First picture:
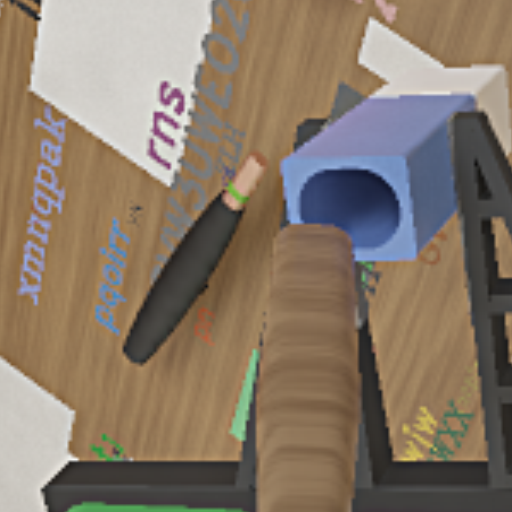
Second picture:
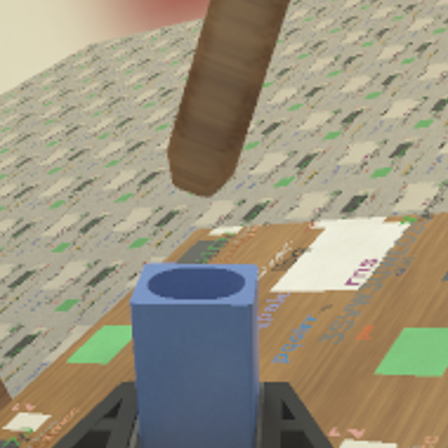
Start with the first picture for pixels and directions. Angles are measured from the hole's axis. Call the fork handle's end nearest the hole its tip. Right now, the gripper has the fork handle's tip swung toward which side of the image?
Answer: Left
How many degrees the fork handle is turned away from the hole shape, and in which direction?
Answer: 10° clockwise
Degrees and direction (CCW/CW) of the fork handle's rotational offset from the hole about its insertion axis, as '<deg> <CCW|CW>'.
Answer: 10 CW
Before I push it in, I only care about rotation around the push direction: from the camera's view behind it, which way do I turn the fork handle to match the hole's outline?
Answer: Counterclockwise
